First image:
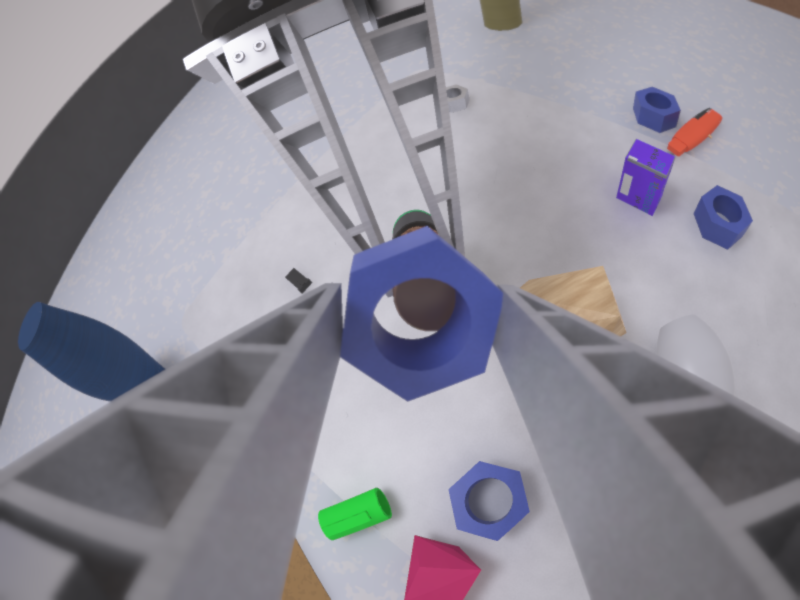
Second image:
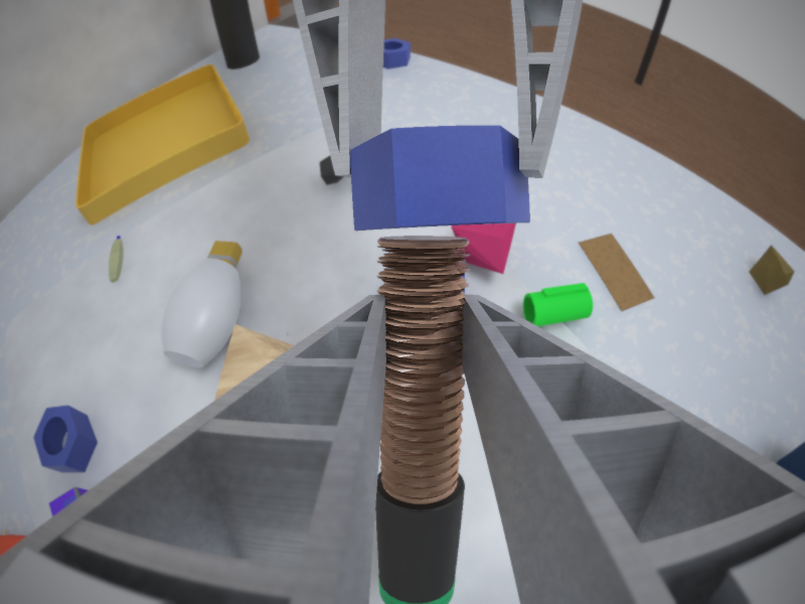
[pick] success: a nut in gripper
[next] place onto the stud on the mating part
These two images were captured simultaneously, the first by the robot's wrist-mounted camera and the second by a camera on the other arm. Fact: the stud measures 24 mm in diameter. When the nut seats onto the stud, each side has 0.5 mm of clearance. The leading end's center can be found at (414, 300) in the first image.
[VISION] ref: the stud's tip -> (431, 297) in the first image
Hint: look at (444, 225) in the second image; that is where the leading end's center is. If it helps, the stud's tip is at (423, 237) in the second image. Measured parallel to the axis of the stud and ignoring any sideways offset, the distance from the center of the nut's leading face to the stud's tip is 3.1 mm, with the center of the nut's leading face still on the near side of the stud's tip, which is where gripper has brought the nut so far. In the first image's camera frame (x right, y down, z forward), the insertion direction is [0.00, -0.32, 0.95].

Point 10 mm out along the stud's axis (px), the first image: (434, 308)
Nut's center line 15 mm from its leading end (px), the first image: (419, 318)
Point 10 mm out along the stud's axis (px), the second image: (423, 198)
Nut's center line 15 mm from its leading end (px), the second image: (440, 165)
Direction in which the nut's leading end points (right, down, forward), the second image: [0.06, 0.98, 0.18]
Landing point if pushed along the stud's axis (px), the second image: (443, 238)
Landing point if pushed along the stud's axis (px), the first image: (413, 296)

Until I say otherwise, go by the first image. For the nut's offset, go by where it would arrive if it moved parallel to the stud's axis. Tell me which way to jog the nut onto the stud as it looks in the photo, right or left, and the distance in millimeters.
Right, 5 millimeters

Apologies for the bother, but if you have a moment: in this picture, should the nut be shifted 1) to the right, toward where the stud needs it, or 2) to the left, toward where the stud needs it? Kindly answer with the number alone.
1

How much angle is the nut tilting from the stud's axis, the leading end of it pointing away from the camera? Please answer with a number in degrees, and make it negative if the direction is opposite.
-1.1

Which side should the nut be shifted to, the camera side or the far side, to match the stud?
The far side, 1 mm.

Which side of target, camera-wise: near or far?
Near.
